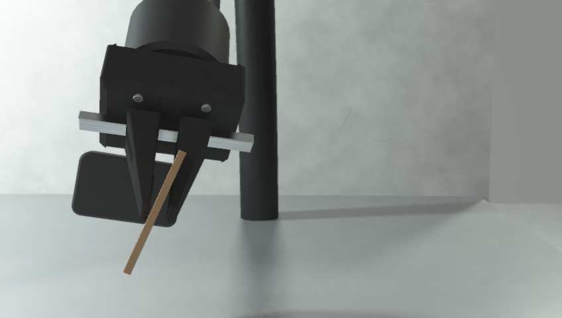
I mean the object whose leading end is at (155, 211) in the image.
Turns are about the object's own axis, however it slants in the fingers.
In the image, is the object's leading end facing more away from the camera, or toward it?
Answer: Toward
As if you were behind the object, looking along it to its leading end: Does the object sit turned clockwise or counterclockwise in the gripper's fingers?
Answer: Counterclockwise
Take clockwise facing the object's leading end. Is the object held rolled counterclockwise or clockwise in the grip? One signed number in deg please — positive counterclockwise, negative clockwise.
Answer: -17
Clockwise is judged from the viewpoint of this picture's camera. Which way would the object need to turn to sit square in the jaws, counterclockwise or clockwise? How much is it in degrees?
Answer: Counterclockwise, 17 degrees
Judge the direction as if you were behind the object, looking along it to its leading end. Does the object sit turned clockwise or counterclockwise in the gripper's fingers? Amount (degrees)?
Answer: Counterclockwise, 17 degrees
